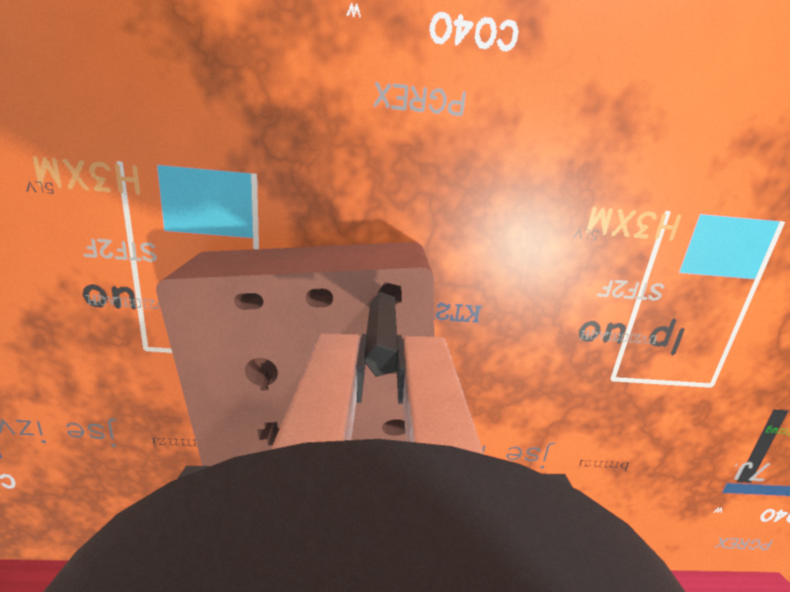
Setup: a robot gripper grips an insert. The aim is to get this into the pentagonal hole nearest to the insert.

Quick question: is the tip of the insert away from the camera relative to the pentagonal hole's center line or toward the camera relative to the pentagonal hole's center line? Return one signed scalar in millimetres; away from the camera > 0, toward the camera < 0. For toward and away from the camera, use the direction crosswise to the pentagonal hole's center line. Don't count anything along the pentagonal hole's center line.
3.1
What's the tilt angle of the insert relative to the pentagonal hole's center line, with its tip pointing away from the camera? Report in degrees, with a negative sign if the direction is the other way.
5.2
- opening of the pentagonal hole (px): (389, 294)
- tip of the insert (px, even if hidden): (383, 304)
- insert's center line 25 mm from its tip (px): (383, 324)
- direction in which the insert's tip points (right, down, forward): [-0.01, -0.30, 0.95]
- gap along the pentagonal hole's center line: 2.2 mm
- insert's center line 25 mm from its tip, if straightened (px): (384, 330)
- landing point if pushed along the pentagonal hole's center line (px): (383, 301)
